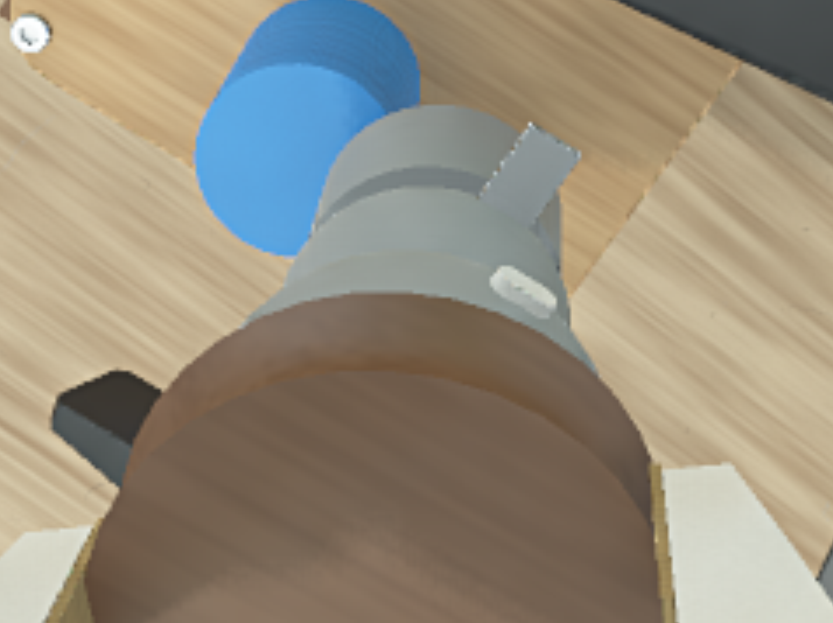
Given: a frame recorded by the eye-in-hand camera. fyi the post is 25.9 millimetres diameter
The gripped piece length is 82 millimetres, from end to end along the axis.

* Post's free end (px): (298, 162)
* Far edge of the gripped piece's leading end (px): (411, 318)
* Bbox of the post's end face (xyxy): [195, 64, 401, 257]
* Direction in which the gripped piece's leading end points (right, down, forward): [0.00, -0.34, 0.94]
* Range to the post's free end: 23.2 cm
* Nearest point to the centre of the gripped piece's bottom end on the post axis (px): (297, 165)
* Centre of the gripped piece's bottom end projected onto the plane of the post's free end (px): (441, 212)
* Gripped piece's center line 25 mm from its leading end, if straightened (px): (427, 299)
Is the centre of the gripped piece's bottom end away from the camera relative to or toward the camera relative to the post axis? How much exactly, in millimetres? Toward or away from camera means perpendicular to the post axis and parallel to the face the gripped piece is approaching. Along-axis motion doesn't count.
Away, 1.6 mm
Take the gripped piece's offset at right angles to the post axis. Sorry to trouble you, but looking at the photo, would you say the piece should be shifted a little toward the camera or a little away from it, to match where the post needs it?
toward
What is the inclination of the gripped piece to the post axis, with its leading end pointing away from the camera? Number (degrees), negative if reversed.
-3.0
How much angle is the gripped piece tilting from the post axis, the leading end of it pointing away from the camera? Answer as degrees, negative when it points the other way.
-3.0
